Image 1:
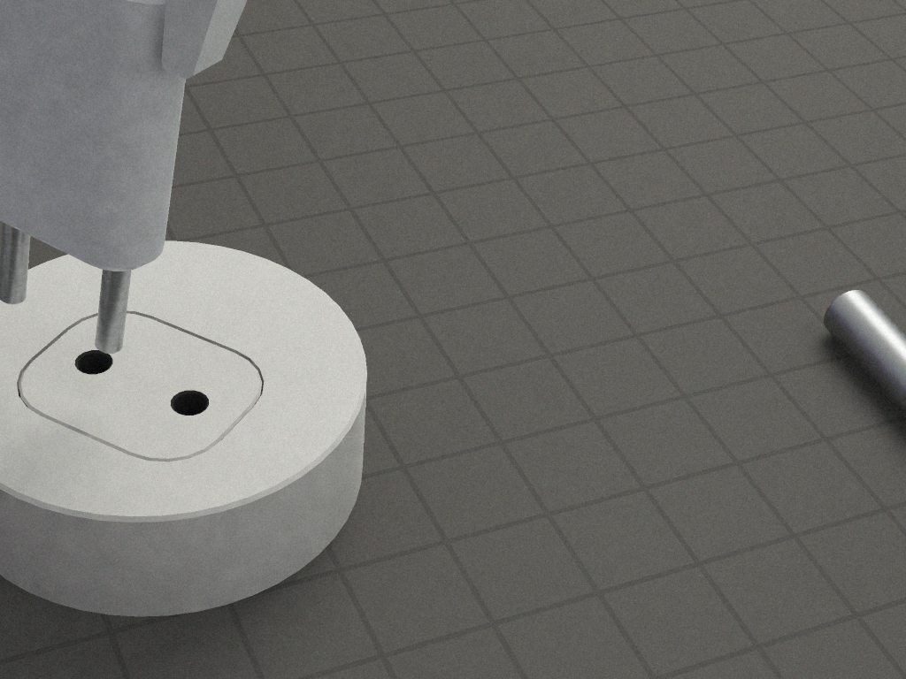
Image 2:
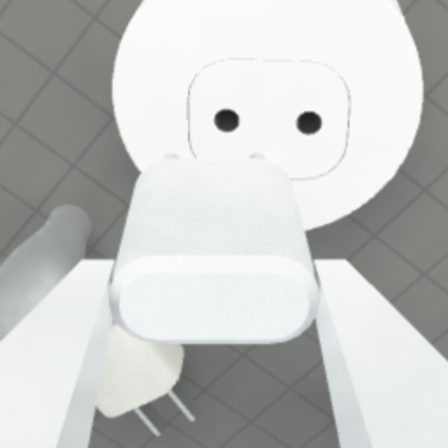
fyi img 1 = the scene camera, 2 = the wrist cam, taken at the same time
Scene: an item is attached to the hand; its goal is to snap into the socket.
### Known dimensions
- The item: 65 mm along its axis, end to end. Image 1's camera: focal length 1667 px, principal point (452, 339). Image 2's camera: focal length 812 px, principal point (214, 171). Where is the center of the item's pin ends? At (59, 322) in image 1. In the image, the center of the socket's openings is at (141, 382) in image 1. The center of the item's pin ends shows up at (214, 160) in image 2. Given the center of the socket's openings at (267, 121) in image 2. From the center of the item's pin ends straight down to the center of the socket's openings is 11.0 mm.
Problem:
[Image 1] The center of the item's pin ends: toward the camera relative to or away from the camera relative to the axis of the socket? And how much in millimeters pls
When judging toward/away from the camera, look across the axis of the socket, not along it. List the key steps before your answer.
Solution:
Image 1: tip at (59, 322), socket at (141, 382)
Image 2: tip at (214, 160), socket at (267, 121)
Let g be the gap along the axis, d the offset away from image 1's camera, and s the offset to the right in image 1
s ≈ -12.1 mm
In image 1 it looks 10.4 mm out along the axis: 0.75 g + 0.66 d + 0.02 s = 10.4
In image 2 it looks 9.5 mm out along the axis: 0.4 g - 0.68 d - 0.61 s = 9.5
Solving: g = 11.2 mm, d = 3.4 mm
=> 3.4 mm away
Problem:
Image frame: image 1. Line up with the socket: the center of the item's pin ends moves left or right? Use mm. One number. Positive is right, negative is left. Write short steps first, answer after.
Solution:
Tip at (59, 322), socket at (141, 382)
Gap along the axis ≈ 11.0 mm
Pushed straight in, it lands at (65, 374)
Its miss has a component of 75.3 px left
Scale that way ≈ 6.24 px/mm
Offset = 75.3 / 6.24 = 12.1 mm
=> 12.1
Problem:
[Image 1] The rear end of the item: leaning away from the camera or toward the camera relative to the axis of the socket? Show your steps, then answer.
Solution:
If it were straight, the item would be seen about 51° from end-on
It's seen about 54° from end-on
Its rear end leans 54 - 51 = 3° away from the camera, so its tip points toward the camera
=> away
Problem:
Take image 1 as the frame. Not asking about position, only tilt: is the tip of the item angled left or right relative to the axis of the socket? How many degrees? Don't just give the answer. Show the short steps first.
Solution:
Tip at (59, 322)
50 mm back along its center line: (84, 41)
If it were straight, that would be at (31, 47)
The difference has a component of 53.5 px right
At about 7.24 px/mm, that's 53.5 / 7.24 = 7.4 mm
Its rear end leans asin(7.4 / 50) = 9° that way, so its tip points left
=> 9° left
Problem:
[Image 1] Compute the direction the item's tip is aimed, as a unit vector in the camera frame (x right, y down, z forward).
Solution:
[-0.20, 0.80, 0.57]
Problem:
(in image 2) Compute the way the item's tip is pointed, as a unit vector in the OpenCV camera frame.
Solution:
[0.00, -0.35, 0.94]
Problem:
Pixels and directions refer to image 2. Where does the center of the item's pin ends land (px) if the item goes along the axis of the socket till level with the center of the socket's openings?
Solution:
(218, 139)
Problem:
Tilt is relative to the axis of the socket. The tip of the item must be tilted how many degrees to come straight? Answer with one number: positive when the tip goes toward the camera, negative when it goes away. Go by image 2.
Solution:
+8°
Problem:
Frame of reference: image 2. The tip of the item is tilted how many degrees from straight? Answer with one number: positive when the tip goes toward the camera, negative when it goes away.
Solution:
-8°
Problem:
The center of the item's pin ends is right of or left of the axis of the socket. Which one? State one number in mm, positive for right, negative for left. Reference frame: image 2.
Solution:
-10.9
